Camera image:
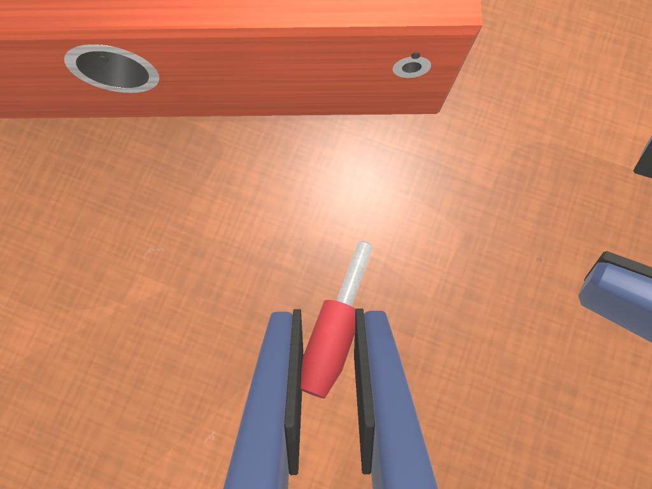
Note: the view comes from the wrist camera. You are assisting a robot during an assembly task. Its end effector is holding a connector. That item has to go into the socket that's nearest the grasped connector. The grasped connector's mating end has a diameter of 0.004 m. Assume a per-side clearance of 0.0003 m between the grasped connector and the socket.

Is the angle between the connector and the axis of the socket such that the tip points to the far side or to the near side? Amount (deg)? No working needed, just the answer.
far side, 16°

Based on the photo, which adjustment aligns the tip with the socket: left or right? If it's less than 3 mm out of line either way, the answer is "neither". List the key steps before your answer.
Tip at (365, 243), socket at (411, 67)
Gap along the axis ≈ 40.0 mm
Pushed straight in, it lands at (361, 98)
Its miss has a component of 50.8 px left
Scale that way ≈ 3.97 px/mm
Offset = 50.8 / 3.97 = 12.8 mm
Answer: right

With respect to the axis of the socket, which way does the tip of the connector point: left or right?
right

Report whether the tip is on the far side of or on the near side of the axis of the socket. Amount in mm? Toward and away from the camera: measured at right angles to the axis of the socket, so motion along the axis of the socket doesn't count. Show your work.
Tip at (365, 243), socket at (411, 67)
Gap along the axis ≈ 40.0 mm
Pushed straight in, it lands at (361, 98)
Its miss has a component of 27.0 px to the far side
Scale that way ≈ 2.04 px/mm
Offset = 27.0 / 2.04 = 13.2 mm
Answer: far side, 13.2 mm
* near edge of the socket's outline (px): (412, 61)
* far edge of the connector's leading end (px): (365, 246)
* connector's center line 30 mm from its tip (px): (325, 356)
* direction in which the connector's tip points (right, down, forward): [0.34, -0.86, 0.38]
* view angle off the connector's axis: 66°
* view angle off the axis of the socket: 59°
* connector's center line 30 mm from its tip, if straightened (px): (368, 365)
